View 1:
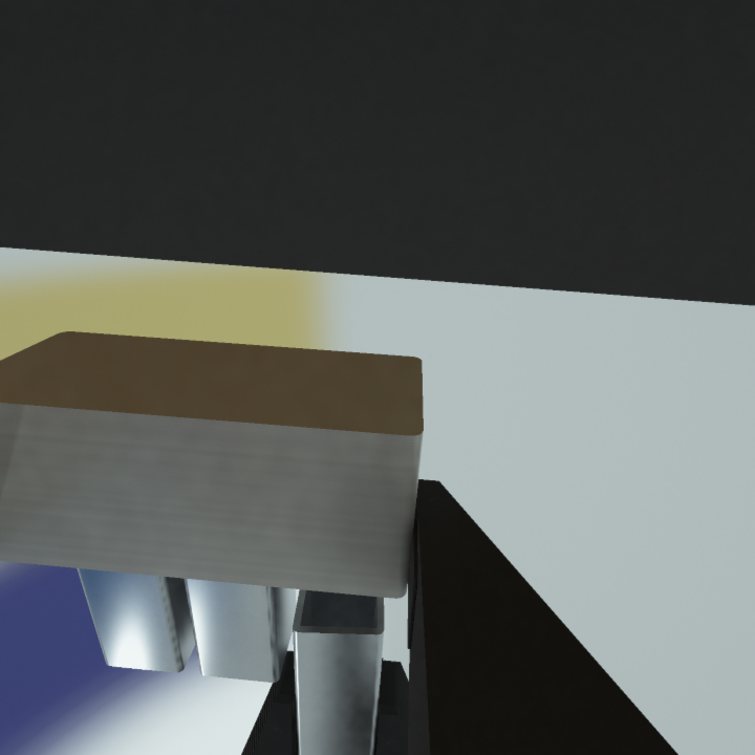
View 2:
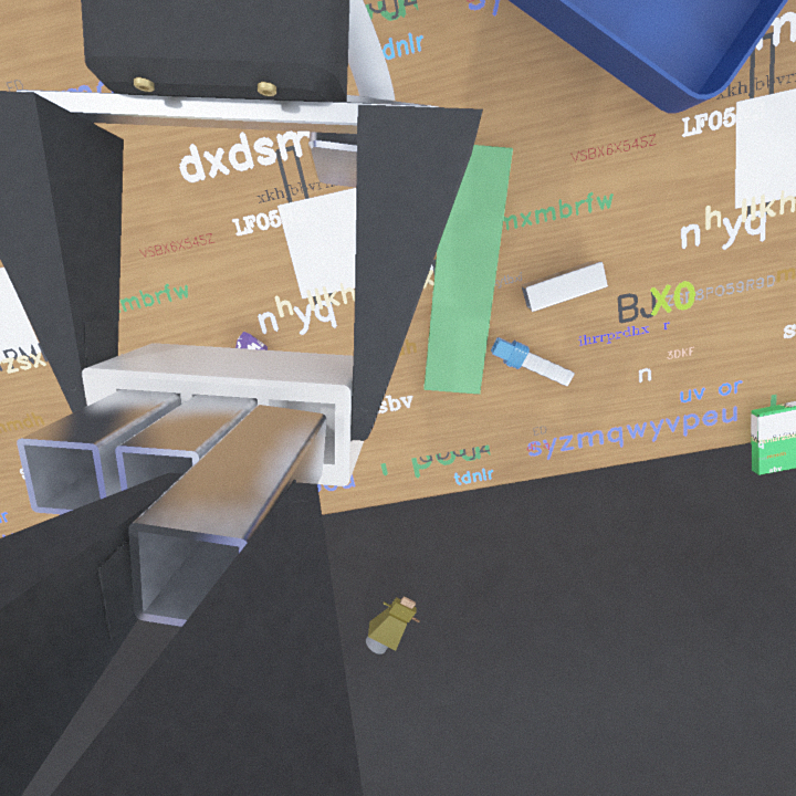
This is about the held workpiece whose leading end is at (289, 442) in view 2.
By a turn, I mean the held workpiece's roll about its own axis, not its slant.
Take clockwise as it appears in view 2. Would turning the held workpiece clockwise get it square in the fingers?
No

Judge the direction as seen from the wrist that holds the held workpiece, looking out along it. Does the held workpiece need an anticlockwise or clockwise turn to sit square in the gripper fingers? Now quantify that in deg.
4° anticlockwise

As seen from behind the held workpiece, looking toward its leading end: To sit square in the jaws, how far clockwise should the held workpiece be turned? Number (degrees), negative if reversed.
-4

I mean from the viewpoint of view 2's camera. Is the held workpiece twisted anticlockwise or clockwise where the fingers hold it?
Clockwise
